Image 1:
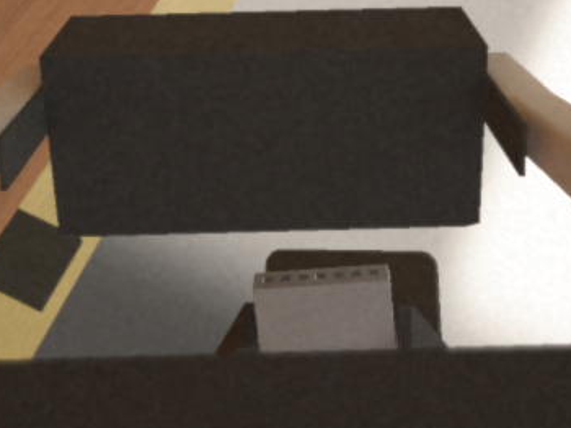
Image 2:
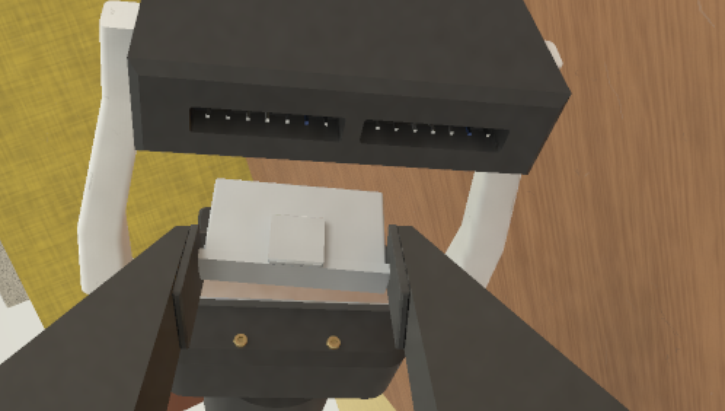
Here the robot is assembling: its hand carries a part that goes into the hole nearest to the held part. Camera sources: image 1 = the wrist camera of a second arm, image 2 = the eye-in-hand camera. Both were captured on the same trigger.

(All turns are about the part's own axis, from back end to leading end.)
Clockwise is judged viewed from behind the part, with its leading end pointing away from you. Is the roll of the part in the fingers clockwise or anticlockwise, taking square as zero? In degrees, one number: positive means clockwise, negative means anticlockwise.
5

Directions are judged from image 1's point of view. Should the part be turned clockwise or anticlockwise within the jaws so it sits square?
clockwise

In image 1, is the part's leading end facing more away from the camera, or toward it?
toward

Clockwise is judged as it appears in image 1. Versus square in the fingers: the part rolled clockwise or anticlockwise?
anticlockwise
